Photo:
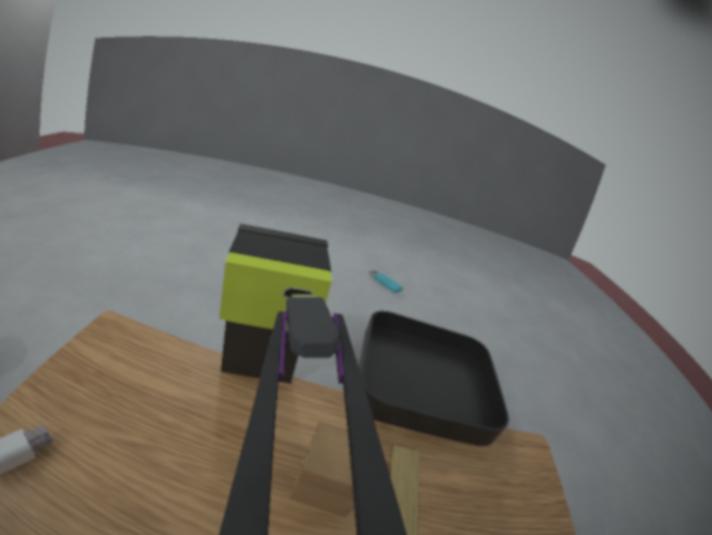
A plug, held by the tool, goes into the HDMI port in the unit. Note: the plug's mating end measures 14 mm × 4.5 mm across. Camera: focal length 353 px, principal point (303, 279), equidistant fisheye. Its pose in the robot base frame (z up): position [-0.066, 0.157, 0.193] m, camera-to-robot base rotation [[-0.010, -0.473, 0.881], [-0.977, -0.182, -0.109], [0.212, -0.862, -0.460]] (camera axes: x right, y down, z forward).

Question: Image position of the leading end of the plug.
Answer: (303, 299)
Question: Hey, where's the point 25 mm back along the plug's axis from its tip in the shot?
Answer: (309, 320)
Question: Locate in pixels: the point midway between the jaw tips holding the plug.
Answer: (310, 316)
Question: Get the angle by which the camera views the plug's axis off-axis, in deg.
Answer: 21
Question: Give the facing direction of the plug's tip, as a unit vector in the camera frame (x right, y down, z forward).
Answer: [-0.10, -0.30, 0.95]
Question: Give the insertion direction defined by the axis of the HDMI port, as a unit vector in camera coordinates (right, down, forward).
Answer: [-0.01, -0.47, 0.88]
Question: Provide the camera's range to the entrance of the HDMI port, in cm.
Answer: 17.6 cm
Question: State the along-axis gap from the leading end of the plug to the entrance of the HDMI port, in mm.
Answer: 8.9
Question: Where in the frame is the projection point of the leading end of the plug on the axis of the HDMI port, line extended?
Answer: (299, 303)
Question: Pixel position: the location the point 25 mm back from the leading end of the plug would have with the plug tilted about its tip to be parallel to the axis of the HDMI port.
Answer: (303, 330)
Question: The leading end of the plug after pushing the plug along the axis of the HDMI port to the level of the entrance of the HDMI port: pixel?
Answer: (302, 289)
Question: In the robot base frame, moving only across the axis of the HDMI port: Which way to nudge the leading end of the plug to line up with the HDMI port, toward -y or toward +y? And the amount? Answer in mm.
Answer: 1.4 mm +y
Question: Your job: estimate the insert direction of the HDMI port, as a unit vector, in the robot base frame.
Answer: [1.00, 0.00, 0.00]
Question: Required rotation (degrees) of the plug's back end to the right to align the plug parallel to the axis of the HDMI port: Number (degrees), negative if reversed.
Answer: -5
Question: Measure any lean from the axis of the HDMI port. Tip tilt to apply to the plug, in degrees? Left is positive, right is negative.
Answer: -5°
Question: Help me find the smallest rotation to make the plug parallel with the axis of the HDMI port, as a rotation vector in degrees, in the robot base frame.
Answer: [0, -12, -3]
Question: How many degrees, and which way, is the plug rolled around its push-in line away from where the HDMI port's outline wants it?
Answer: 9° counterclockwise.
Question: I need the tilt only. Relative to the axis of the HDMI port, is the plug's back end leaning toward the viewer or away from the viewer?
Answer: toward
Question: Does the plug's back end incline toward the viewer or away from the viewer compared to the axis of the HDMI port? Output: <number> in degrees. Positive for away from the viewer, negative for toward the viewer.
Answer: -11
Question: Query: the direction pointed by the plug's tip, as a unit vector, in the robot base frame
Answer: [0.98, 0.05, -0.20]
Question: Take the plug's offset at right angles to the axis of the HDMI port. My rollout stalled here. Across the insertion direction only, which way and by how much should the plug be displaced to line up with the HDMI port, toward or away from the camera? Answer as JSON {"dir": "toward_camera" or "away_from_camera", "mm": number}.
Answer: {"dir": "away_from_camera", "mm": 2.5}
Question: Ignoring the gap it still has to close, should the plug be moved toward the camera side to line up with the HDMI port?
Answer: No
